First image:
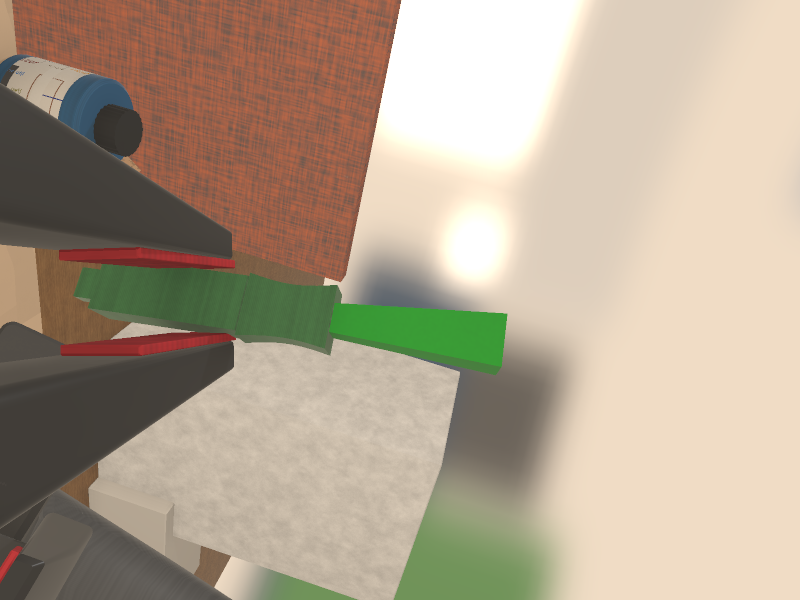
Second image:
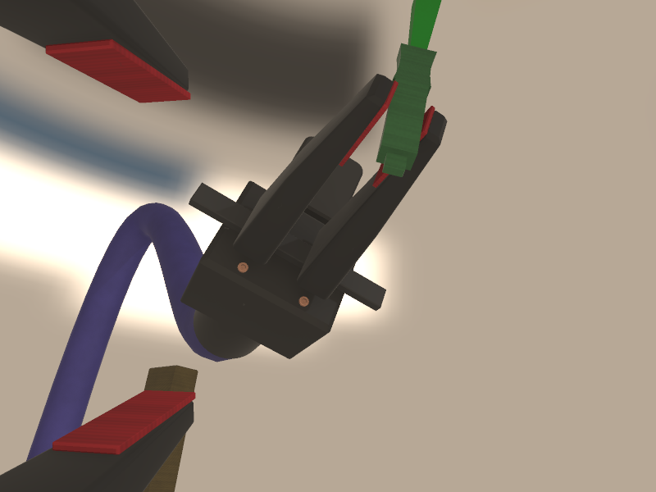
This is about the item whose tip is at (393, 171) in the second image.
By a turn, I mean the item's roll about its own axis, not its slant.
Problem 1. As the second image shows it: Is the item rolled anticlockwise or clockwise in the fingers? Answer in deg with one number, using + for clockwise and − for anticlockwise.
-17
